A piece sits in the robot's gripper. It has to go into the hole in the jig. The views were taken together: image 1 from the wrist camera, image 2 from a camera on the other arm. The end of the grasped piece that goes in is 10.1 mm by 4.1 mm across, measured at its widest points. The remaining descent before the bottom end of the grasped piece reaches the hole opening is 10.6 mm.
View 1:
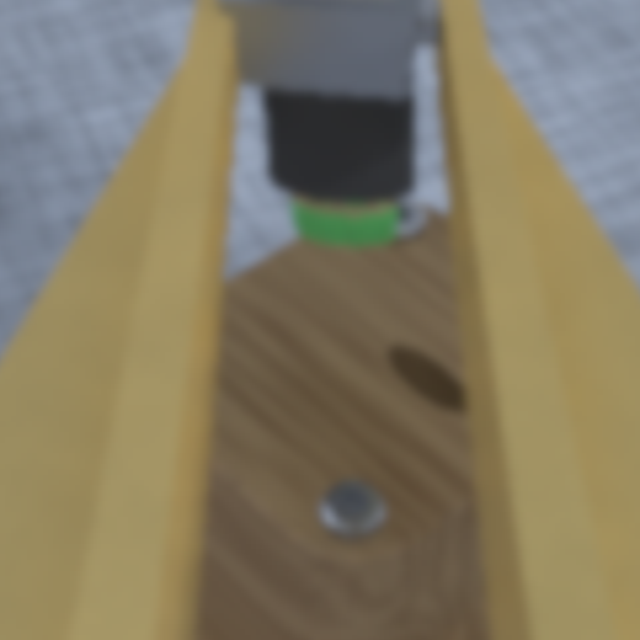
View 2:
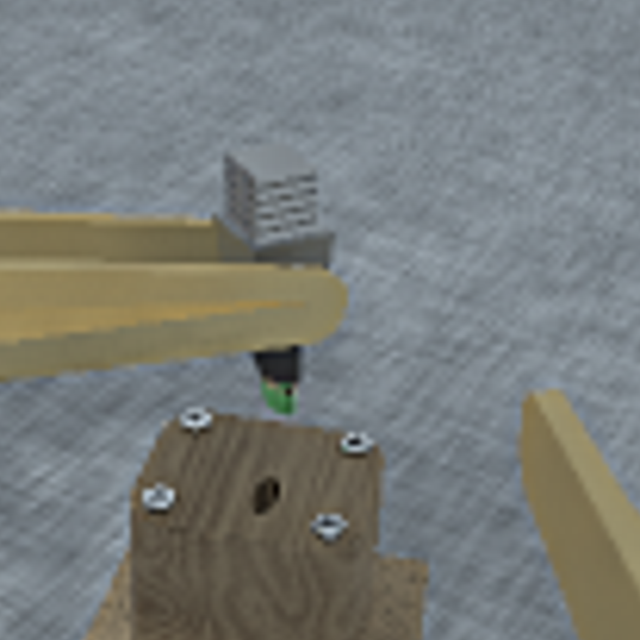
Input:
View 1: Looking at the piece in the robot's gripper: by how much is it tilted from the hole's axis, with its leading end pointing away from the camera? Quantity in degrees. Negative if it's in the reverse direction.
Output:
1.3

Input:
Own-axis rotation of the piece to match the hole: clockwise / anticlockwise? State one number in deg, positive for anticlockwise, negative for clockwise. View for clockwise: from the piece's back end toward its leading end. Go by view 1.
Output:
-37.8

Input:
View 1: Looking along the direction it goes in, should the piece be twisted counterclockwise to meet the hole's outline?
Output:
No.

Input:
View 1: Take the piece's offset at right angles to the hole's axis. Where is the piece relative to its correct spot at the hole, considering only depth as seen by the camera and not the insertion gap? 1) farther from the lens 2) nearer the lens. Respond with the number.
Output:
1

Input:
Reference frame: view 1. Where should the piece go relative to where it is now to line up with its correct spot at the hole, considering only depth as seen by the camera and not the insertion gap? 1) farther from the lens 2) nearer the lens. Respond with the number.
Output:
2

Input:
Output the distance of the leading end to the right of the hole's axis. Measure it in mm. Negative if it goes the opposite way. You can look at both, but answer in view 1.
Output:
-9.1

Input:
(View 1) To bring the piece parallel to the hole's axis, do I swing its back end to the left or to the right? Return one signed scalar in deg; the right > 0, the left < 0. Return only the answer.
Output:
5.2
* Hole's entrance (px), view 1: [429, 378]
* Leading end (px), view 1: [345, 231]
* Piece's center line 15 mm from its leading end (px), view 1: [338, 111]
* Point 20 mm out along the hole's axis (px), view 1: [445, 221]
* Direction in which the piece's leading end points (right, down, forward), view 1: [0.05, 0.83, 0.56]
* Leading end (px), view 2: [278, 402]
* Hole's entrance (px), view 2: [265, 495]
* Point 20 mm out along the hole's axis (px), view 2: [269, 393]
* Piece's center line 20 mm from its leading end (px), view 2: [274, 294]
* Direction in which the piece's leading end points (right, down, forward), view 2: [0.06, 0.90, 0.42]
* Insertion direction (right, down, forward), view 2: [0.00, 0.87, 0.49]
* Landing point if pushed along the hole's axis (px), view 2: [276, 455]
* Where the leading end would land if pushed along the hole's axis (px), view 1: [339, 311]

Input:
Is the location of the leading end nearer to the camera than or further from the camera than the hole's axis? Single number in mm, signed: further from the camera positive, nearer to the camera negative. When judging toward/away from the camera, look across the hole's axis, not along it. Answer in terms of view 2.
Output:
11.6

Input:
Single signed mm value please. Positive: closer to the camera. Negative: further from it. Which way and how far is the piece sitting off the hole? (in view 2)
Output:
-11.6

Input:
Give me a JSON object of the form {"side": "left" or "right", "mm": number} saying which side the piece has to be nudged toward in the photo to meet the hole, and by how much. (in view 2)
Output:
{"side": "left", "mm": 1.6}
